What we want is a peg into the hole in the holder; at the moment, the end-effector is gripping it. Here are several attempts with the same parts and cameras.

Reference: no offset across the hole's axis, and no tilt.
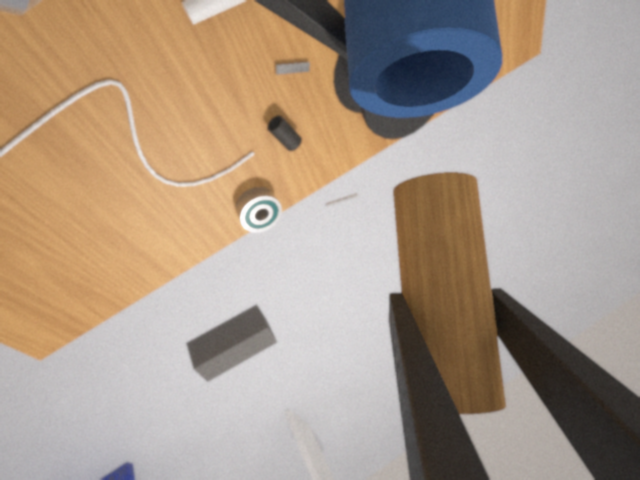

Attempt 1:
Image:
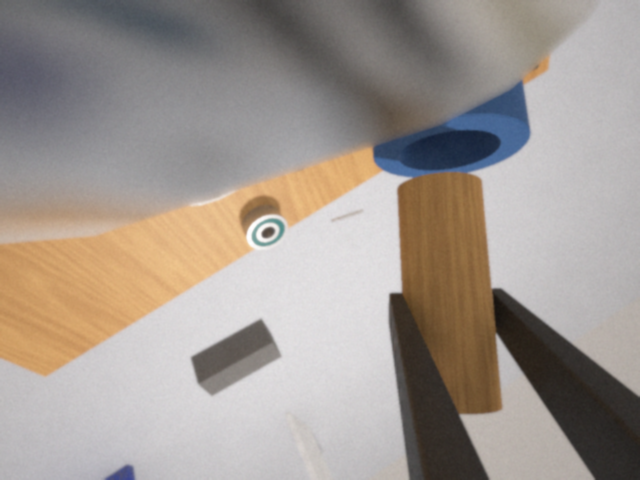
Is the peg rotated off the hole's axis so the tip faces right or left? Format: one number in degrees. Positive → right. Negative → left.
2

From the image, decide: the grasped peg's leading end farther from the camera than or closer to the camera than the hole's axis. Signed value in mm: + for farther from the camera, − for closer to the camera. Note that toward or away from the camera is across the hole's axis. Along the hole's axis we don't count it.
-3.9

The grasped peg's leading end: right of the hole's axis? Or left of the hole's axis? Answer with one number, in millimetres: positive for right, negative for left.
-3.0

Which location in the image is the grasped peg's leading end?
(438, 186)

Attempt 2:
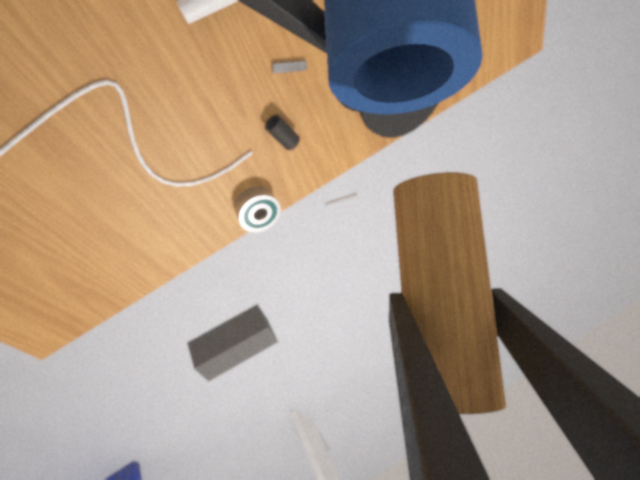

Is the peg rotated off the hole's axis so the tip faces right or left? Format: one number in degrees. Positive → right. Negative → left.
0

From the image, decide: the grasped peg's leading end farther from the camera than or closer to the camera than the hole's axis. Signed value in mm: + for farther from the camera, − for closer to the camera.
3.2

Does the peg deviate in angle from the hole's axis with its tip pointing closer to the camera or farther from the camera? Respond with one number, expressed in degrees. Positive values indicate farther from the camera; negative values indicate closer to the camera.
0

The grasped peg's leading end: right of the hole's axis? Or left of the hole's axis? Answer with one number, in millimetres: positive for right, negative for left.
4.6

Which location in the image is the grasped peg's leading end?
(434, 186)

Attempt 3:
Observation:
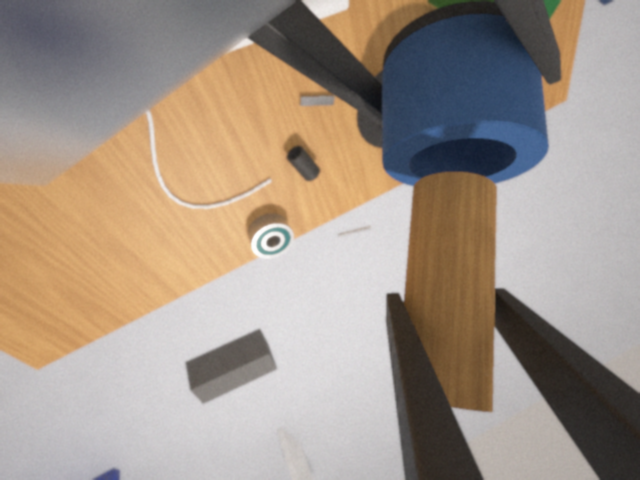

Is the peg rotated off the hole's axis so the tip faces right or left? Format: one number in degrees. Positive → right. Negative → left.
5

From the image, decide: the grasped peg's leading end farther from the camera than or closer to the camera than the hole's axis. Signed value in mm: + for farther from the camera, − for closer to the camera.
2.7

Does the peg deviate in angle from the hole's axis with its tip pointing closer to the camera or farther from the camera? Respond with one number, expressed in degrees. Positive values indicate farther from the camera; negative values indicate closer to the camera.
4

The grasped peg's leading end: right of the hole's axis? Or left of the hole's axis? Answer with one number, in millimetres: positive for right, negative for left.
-1.8

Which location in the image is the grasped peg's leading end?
(453, 190)

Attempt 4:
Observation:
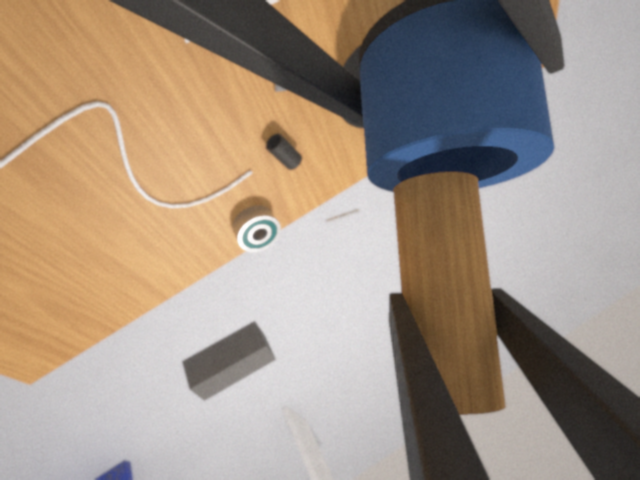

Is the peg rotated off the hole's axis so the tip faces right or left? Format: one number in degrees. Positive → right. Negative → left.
0

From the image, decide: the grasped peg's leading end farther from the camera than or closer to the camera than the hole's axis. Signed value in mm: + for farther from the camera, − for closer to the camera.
9.5

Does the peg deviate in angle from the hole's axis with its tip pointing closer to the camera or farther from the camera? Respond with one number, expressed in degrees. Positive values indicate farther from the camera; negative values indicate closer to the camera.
1

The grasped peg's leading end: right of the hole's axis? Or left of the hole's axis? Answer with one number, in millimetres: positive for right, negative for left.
-4.6

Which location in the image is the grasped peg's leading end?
(434, 186)

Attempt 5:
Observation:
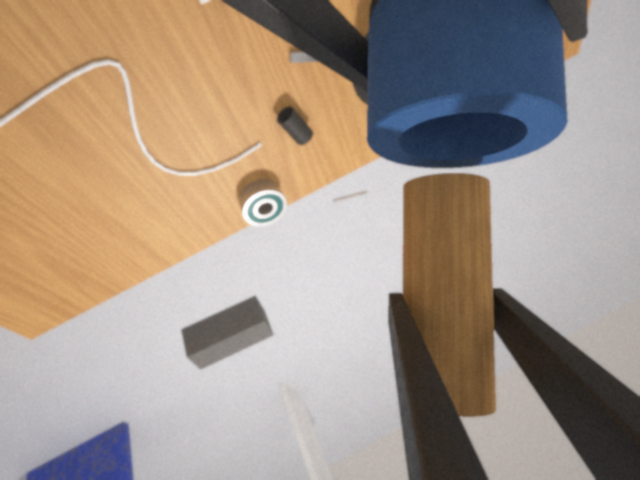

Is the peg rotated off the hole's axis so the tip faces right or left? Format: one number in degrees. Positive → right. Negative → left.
0

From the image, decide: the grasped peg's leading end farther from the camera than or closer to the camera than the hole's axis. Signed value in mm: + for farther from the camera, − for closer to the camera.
14.1

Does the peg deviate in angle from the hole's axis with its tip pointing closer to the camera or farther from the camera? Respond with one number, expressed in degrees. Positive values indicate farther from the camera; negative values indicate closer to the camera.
0

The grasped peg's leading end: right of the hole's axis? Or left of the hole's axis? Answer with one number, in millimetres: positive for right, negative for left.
-3.0

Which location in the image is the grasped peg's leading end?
(445, 185)

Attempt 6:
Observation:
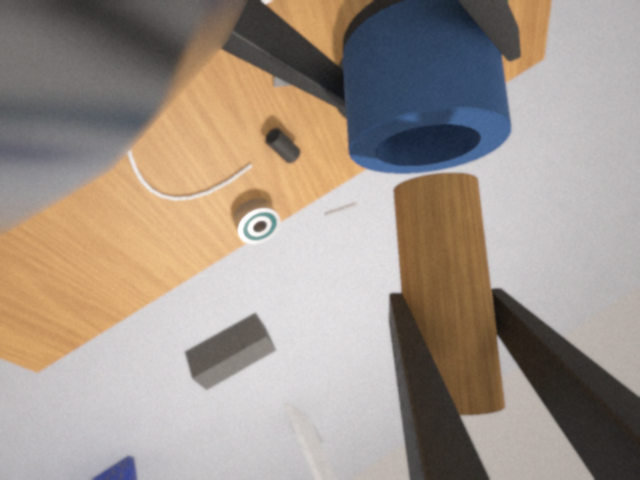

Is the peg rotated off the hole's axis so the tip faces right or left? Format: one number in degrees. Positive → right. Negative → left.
0

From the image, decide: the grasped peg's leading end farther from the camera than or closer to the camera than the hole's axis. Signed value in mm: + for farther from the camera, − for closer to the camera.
1.6

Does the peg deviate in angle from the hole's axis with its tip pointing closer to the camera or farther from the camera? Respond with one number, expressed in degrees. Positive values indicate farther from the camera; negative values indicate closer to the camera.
0

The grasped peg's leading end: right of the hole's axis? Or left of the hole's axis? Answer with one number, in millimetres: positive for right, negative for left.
1.0

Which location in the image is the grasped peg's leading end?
(434, 186)
